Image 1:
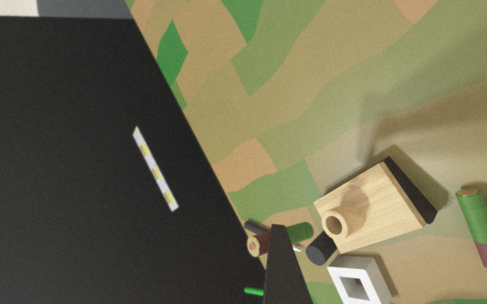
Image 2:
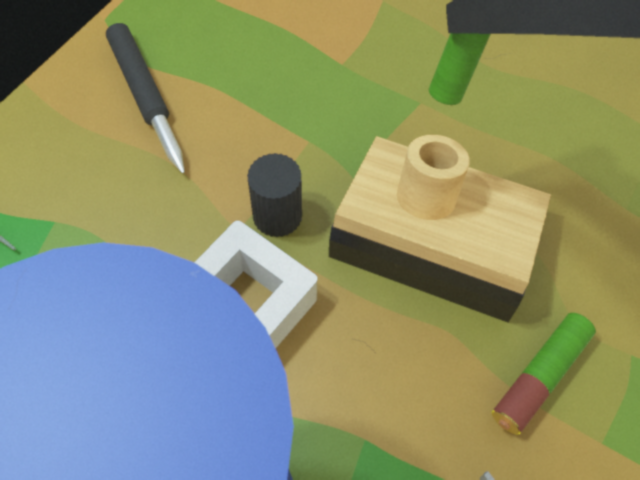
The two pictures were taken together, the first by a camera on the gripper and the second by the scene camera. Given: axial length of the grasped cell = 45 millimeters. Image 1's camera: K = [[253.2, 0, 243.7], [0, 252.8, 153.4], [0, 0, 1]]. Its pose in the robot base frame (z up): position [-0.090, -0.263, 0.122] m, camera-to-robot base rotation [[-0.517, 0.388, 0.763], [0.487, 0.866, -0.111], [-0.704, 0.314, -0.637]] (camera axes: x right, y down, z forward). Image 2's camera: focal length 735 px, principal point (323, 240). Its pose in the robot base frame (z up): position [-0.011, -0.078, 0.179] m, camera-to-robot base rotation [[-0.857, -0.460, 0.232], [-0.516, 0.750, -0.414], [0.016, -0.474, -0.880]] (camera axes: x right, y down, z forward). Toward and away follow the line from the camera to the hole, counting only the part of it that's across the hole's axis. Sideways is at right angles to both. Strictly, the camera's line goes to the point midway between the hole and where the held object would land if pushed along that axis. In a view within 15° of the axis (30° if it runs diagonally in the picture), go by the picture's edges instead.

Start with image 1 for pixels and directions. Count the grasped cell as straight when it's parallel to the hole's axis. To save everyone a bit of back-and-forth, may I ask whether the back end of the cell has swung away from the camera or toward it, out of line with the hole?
Toward
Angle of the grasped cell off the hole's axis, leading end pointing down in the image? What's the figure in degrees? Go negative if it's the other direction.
4.6
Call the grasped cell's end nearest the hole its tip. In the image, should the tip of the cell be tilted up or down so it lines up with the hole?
up
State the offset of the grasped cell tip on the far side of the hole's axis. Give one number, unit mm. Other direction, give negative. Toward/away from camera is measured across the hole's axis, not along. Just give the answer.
4
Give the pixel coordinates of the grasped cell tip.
(307, 230)
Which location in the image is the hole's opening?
(333, 225)
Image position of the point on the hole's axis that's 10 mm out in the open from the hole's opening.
(324, 229)
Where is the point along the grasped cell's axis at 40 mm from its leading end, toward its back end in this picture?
(258, 244)
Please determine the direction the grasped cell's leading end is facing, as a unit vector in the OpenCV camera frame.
[0.80, -0.01, 0.61]
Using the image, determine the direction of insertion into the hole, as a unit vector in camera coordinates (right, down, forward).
[0.81, -0.13, 0.57]
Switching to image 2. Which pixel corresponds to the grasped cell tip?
(444, 95)
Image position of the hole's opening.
(438, 155)
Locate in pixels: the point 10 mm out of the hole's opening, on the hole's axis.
(445, 131)
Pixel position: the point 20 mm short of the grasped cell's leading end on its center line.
(468, 37)
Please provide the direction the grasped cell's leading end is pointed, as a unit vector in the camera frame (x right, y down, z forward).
[-0.21, 0.66, 0.72]
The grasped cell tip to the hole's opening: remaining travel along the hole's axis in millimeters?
20 mm
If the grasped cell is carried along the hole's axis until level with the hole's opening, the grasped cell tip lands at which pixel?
(431, 143)
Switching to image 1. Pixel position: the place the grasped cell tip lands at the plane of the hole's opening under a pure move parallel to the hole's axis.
(326, 221)
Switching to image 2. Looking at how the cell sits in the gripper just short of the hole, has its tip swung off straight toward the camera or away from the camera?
Its tip has swung 4.1° toward the camera.
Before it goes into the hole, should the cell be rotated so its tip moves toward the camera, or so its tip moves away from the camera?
It should be rotated so its tip moves away from the camera.
